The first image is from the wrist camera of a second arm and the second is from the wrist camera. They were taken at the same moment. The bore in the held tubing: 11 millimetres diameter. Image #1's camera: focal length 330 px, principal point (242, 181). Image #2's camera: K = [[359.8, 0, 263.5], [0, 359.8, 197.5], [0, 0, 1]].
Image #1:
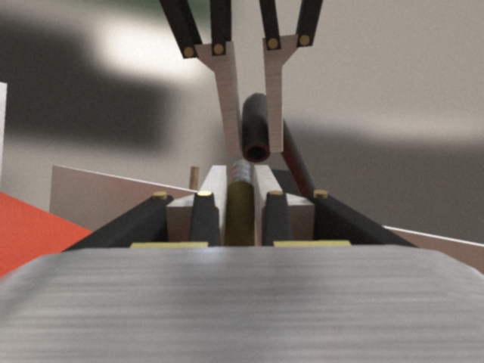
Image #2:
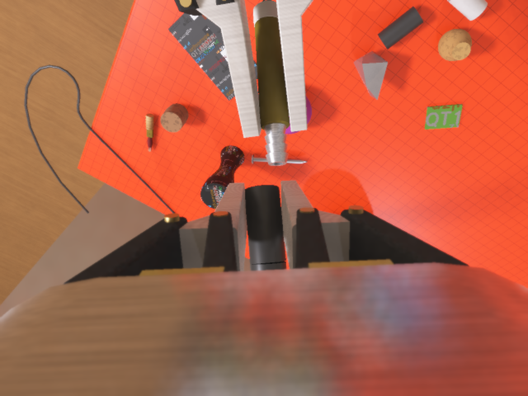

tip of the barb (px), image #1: (241, 164)
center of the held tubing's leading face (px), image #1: (256, 153)
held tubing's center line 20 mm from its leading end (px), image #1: (255, 130)
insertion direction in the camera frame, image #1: [-0.02, 0.73, -0.68]
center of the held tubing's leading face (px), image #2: (261, 188)
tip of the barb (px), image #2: (277, 163)
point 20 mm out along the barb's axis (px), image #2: (280, 206)
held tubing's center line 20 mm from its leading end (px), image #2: (265, 231)
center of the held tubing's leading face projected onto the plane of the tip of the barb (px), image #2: (260, 165)
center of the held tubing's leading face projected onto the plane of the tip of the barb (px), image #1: (256, 166)
